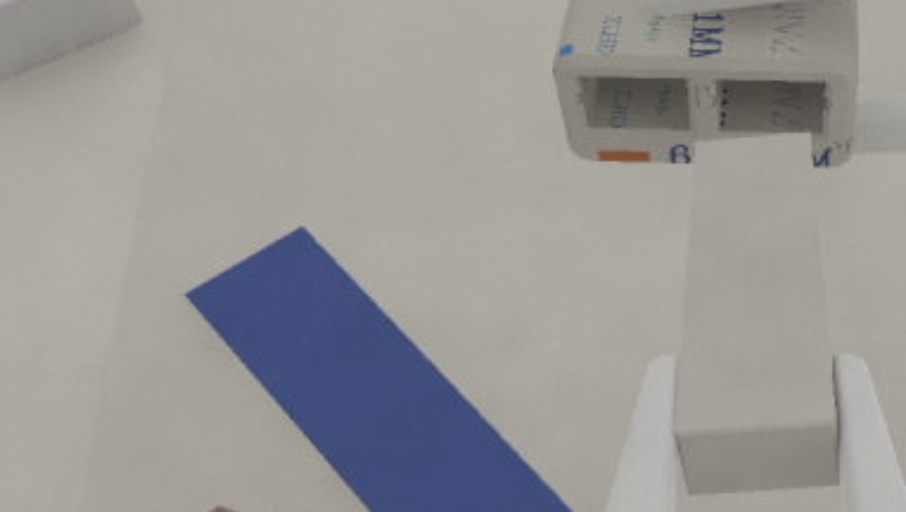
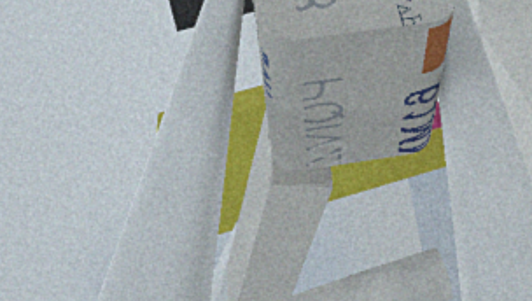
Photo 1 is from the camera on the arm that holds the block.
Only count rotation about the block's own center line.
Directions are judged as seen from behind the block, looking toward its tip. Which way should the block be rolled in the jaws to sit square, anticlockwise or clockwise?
clockwise

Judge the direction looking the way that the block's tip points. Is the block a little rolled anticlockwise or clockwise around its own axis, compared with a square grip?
anticlockwise

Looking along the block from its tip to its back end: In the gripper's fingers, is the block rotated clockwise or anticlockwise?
clockwise
